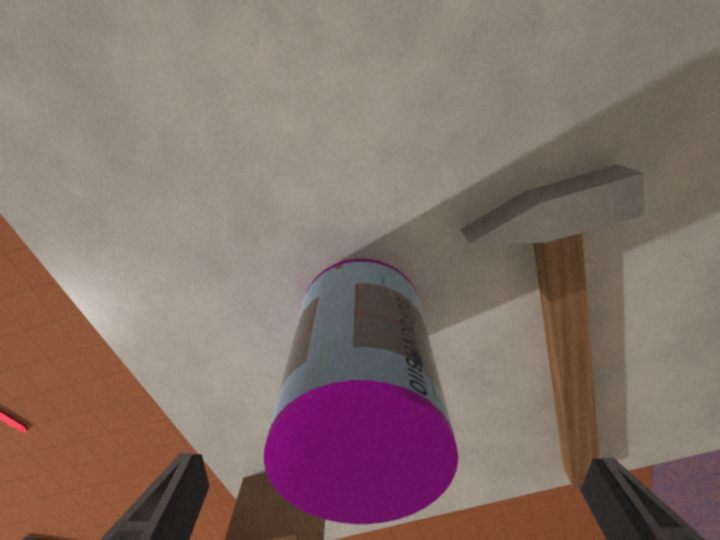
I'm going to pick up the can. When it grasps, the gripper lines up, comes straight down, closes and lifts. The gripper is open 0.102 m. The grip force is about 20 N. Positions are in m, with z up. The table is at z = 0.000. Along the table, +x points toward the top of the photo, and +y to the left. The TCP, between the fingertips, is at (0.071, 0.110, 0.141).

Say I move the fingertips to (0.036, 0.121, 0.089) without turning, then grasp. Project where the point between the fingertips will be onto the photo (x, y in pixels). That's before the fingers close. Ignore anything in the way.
(356, 416)

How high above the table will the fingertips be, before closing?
0.089 m

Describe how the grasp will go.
It's held firmly, and lifts cleanly.
